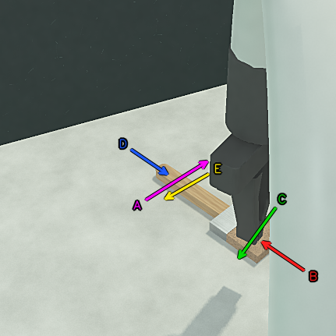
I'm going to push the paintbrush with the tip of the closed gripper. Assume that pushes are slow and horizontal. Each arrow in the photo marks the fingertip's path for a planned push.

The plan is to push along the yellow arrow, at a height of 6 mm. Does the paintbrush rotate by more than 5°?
Yes

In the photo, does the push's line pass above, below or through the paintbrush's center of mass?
Above it

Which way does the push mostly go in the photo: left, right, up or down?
left

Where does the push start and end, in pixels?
From (208, 174) to (165, 198)
